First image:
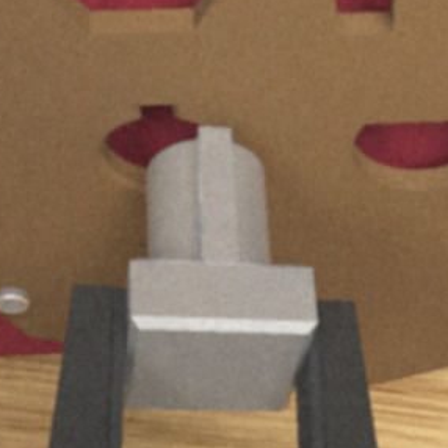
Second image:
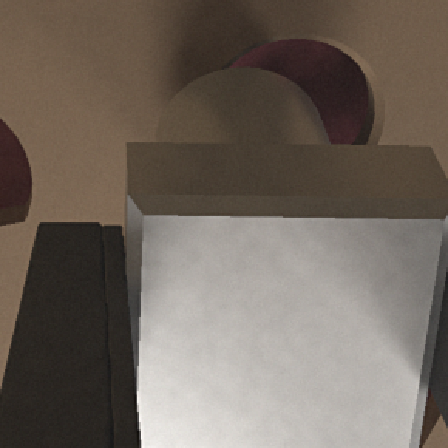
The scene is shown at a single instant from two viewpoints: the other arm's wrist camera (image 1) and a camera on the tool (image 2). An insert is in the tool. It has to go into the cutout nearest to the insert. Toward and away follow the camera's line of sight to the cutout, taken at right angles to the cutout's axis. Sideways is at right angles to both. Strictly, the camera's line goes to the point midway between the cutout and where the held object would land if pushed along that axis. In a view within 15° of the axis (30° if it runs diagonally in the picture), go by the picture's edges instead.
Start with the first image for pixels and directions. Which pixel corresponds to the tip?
[205, 176]
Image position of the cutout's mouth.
[163, 157]
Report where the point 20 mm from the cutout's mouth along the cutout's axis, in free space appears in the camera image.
[163, 287]
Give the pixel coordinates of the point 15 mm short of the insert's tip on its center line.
[210, 272]
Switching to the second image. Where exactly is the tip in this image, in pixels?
[238, 144]
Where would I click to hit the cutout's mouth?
[292, 120]
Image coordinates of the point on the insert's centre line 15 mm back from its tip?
[257, 231]
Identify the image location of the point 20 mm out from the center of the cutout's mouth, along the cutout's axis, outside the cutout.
[335, 227]
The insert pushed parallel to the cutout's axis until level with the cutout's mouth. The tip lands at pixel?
[234, 129]
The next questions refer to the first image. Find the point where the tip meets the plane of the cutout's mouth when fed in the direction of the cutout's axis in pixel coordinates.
[205, 156]
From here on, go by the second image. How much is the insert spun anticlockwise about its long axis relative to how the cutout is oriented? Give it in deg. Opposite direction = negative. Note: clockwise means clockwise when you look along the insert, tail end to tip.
-11
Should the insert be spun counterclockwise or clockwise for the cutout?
Counterclockwise
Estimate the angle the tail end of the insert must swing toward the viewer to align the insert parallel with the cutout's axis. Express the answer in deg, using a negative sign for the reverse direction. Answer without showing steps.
1
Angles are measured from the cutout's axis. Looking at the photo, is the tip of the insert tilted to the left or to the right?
To the right.
